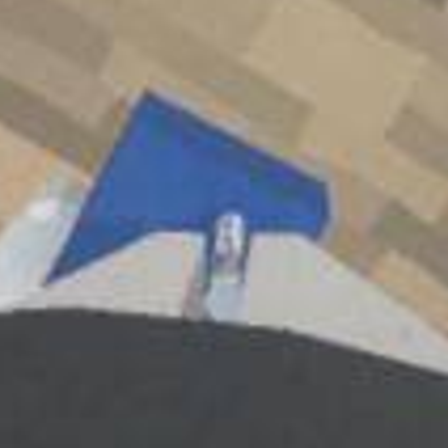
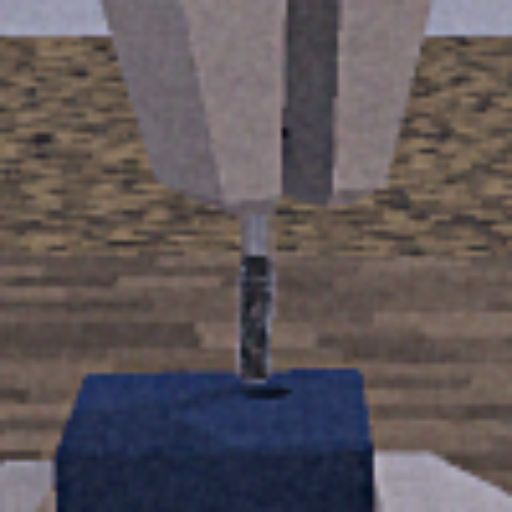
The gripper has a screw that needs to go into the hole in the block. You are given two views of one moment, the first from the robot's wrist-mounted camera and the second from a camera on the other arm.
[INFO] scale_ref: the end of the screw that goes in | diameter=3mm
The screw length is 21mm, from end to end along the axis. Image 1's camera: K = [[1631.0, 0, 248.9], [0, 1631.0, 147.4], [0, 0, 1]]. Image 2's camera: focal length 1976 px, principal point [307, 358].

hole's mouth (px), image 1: [228, 247]
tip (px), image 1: [230, 225]
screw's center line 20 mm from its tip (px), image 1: [226, 296]
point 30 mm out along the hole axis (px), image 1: [214, 341]
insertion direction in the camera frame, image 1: [0.03, -0.23, 0.97]
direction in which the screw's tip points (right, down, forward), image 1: [0.00, -0.30, 0.95]
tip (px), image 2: [253, 377]
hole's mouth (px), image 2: [266, 392]
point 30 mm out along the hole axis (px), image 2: [257, 32]
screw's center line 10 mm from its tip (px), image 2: [257, 263]
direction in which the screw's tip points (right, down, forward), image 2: [-0.04, 0.95, 0.30]
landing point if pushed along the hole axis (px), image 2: [253, 385]
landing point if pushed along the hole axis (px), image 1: [230, 223]
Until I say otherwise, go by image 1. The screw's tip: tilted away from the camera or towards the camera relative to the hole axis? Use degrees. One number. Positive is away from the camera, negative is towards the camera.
-4
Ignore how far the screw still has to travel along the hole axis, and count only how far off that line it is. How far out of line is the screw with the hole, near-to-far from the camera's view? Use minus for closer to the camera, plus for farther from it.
-2.7 mm
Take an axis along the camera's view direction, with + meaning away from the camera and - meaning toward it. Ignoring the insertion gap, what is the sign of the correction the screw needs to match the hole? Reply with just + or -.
+
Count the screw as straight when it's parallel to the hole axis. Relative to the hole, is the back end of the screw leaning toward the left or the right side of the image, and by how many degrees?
Toward the right side, 2 degrees
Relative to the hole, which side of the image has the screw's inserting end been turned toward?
Left
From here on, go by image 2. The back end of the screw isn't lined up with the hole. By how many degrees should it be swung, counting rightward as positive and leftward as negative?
-3°
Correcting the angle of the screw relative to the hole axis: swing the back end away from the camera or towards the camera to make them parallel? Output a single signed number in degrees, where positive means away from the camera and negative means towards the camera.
3
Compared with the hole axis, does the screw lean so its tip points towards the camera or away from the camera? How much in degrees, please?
away, 3 deg
